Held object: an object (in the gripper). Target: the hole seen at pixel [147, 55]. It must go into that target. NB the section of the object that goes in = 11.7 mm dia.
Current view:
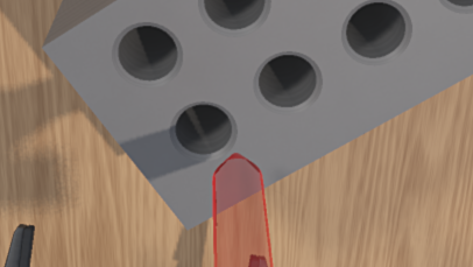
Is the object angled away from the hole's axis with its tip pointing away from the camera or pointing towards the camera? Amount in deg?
0 degrees
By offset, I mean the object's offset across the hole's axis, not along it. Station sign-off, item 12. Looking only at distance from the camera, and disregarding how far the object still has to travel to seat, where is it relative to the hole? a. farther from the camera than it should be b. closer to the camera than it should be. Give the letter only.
a
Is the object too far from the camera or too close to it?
Too far from the camera, by 19.7 mm.
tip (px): (236, 158)
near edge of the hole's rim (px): (147, 27)
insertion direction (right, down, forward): [-0.04, -0.47, 0.88]
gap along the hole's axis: 14.3 mm
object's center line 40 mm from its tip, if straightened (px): (242, 257)
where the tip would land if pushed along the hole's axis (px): (234, 130)
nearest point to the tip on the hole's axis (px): (143, 80)
